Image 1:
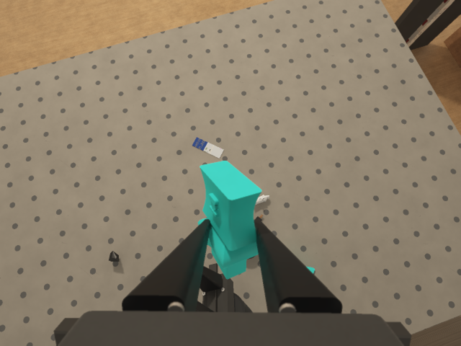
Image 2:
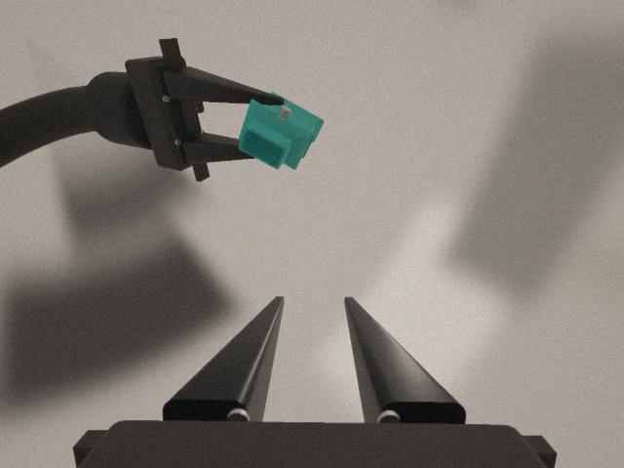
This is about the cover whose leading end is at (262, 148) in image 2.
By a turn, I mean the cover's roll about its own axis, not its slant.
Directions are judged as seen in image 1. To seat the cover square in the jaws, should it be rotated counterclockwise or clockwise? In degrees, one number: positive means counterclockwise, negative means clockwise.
-27.5
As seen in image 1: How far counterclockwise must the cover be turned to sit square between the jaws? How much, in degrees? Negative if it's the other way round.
-27.5
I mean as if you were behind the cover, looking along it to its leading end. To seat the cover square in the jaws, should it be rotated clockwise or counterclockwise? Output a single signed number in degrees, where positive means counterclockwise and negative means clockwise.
-27.5
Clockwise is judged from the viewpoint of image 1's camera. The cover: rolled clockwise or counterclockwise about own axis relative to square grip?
counterclockwise
